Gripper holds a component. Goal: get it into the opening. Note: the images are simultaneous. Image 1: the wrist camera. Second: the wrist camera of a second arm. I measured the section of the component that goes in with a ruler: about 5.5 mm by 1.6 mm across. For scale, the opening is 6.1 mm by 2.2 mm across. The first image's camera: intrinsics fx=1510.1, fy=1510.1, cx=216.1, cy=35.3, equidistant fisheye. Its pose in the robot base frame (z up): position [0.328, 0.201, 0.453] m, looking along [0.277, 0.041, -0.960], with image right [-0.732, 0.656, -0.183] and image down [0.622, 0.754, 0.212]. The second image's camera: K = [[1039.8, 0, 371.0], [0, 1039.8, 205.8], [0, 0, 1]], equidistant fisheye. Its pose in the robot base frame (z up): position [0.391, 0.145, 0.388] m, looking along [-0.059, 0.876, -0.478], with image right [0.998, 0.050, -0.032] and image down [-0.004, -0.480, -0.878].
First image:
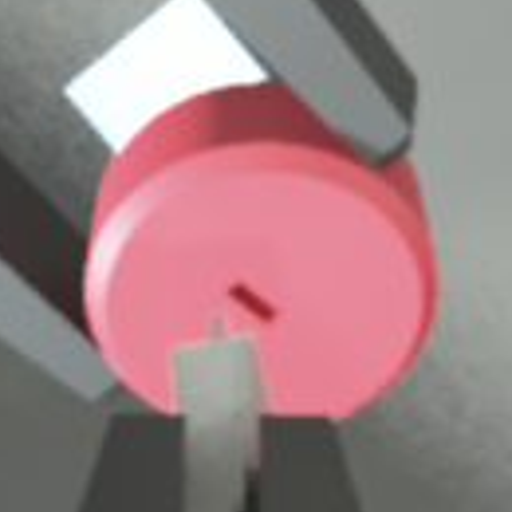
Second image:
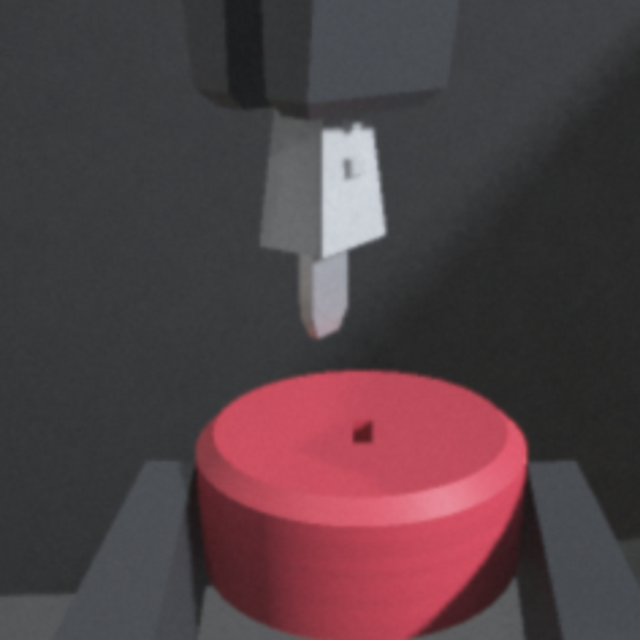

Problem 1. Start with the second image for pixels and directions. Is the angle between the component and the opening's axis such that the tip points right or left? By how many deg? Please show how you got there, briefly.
Tip at (324, 332)
20 mm back along its center line: (322, 127)
If it were straight, that would be at (322, 127)
The difference has a component of 0.5 px right
At about 10.84 px/mm, that's 0.5 / 10.84 = 0.0 mm
Its rear end leans asin(0.0 / 20) = 0° that way
Answer: 0°
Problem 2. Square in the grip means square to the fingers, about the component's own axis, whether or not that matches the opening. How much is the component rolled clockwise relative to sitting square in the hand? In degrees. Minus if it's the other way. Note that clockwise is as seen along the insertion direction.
-12
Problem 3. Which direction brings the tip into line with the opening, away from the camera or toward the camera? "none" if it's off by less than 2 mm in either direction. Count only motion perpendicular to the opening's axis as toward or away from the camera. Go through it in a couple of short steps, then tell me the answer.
The second image: tip at (324, 332), opening at (362, 431)
The first image: tip at (224, 323), opening at (253, 303)
Let g be the gap along the axis, d the offset away from the second image's camera, and s the offset to the right in the second image
s ≈ -3.7 mm
In the second image it looks 9.6 mm out along the axis: 0.9 g + 0.43 d + 0.01 s = 9.6
In the first image it looks -2.6 mm across the axis (right is positive): 0.72 d - 0.69 s = -2.6
Solving: g = 14.1 mm, d = -7.2 mm
Answer: Away
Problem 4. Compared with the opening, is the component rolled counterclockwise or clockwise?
Clockwise
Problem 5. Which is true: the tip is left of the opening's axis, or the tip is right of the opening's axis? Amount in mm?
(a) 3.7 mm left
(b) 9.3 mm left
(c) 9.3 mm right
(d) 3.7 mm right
a
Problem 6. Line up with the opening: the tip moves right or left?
Right
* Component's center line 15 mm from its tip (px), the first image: (223, 429)
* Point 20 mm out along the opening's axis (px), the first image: (255, 429)
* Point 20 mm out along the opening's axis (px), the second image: (361, 253)
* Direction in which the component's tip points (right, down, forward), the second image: [0.00, 0.97, 0.22]
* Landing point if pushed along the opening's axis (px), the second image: (326, 461)
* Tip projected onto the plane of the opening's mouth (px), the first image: (225, 240)
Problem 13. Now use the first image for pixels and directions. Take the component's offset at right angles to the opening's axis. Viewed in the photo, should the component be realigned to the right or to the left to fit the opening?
Right
